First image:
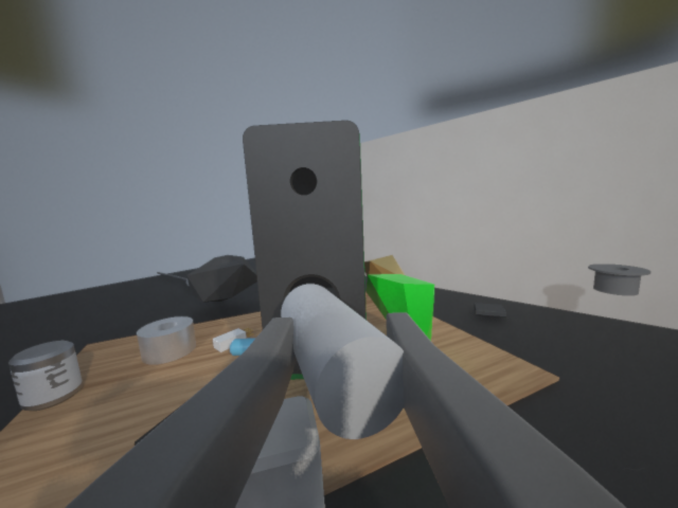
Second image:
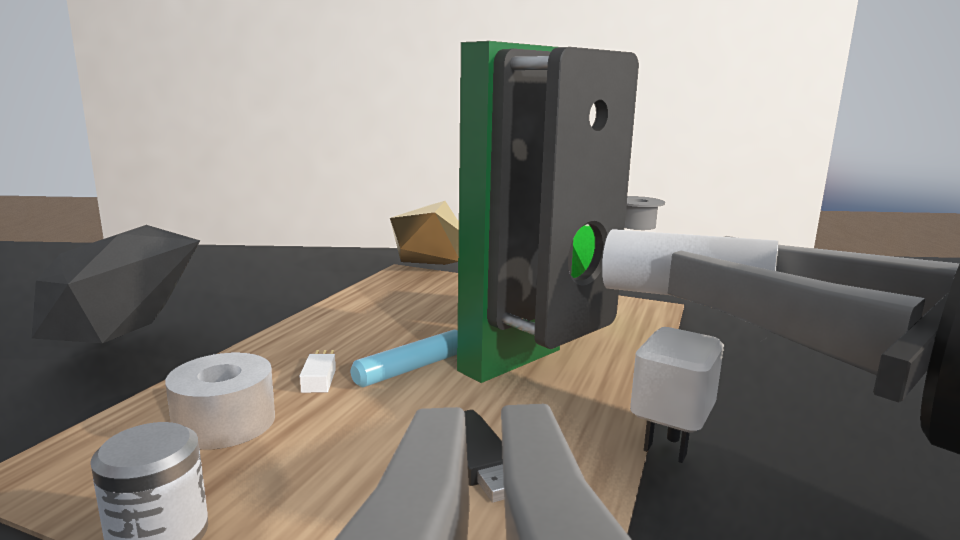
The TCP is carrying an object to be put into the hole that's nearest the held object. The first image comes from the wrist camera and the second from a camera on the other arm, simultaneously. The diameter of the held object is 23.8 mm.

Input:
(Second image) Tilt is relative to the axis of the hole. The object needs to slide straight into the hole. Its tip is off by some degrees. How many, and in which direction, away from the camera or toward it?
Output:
18 degrees, toward the camera.
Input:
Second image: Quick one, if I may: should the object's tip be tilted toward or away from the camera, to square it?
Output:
Away
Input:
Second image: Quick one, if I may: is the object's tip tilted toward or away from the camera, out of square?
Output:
Toward
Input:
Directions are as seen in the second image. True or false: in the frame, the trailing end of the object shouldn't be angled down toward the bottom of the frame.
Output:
False
